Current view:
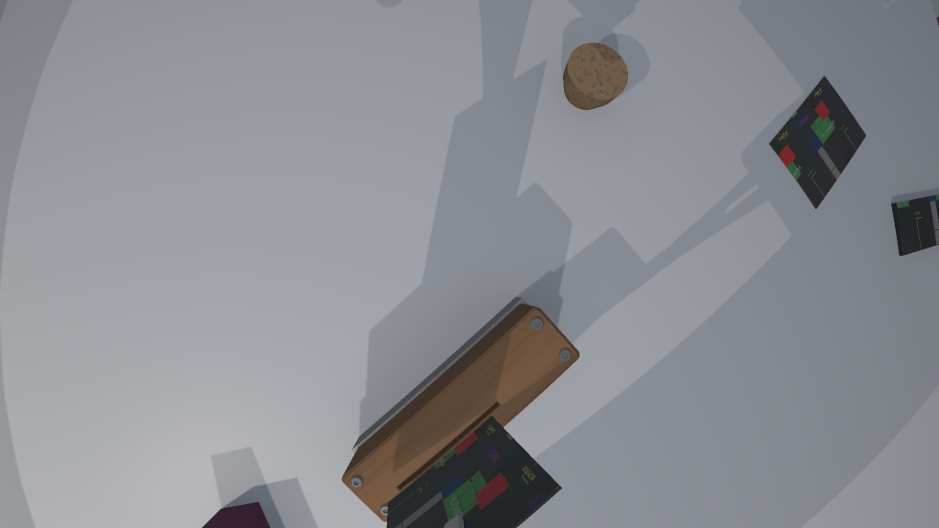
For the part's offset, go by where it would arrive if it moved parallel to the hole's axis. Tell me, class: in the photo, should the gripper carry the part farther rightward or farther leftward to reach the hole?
It should carry it farther rightward.
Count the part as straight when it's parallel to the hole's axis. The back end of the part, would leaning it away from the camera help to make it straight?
Yes
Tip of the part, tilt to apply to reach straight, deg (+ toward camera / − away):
4°
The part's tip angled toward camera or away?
away
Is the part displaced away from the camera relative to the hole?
Yes
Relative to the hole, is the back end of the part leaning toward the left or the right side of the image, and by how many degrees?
Toward the right side, 5 degrees
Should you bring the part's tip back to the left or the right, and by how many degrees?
The right, 5°
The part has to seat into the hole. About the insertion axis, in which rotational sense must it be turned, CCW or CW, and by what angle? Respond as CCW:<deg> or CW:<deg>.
CCW:2
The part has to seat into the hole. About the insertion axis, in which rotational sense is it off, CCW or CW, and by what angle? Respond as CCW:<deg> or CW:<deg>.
CW:2
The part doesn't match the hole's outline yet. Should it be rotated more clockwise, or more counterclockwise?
It should be rotated more counterclockwise.
